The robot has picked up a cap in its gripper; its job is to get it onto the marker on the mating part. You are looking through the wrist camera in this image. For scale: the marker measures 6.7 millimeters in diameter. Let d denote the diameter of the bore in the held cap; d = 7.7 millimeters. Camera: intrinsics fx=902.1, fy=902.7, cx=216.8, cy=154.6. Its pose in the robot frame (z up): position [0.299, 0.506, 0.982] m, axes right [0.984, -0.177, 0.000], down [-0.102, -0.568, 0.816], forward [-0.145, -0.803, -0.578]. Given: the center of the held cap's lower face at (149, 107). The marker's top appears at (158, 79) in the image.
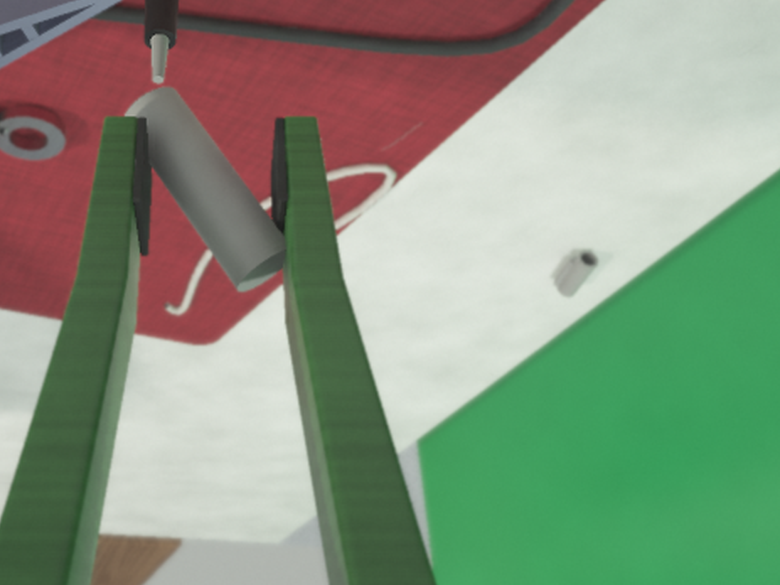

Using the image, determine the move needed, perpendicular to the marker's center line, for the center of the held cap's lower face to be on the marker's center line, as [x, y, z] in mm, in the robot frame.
[-0.4, -5.9, 0.0]
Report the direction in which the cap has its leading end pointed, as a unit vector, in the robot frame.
[-0.52, 0.22, -0.83]
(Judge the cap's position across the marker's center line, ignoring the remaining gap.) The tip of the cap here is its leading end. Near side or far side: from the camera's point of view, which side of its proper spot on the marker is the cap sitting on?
Near side
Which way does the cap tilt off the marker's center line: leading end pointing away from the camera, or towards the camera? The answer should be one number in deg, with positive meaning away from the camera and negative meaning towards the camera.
-5
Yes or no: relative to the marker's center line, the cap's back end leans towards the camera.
no
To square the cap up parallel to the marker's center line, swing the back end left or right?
left
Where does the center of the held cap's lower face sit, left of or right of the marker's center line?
left
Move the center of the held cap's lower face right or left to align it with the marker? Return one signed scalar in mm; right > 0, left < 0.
1
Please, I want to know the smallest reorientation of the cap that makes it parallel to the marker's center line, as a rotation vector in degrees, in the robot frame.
[-13, -32, 0]
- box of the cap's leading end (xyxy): [122, 85, 176, 129]
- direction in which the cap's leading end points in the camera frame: [-0.55, -0.75, 0.38]
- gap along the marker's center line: 11 mm
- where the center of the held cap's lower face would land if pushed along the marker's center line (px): (152, 57)
